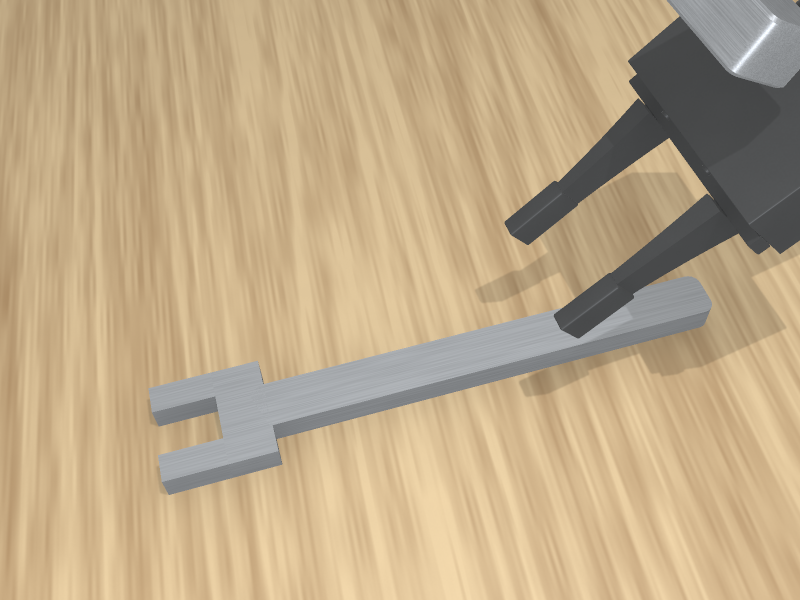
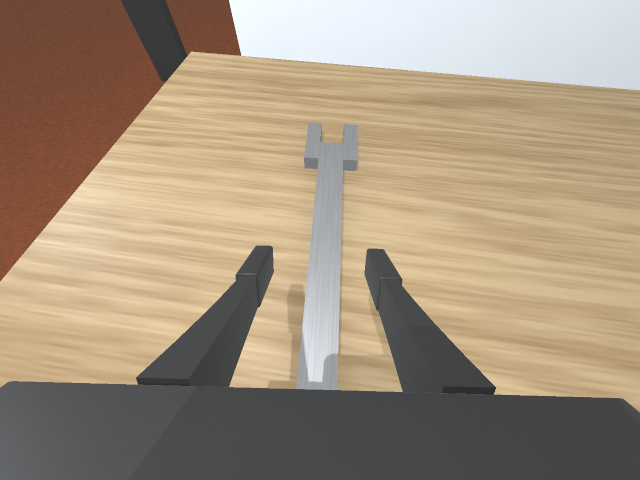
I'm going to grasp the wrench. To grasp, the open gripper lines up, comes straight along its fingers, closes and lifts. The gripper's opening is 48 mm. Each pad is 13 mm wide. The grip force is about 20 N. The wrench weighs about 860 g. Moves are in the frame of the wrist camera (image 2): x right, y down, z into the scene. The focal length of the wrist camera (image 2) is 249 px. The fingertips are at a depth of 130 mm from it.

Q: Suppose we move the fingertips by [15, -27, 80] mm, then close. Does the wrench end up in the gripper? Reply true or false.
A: true

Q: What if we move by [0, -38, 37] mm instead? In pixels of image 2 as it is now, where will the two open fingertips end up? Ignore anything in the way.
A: [283, 198] and [355, 200]

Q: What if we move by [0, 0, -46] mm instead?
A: [247, 270] and [390, 274]

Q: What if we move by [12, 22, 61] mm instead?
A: [304, 281] and [366, 283]

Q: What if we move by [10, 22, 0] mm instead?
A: [293, 302] and [384, 305]

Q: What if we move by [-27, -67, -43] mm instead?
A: [175, 77] and [311, 81]

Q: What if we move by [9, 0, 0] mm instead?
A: [289, 259] and [381, 262]
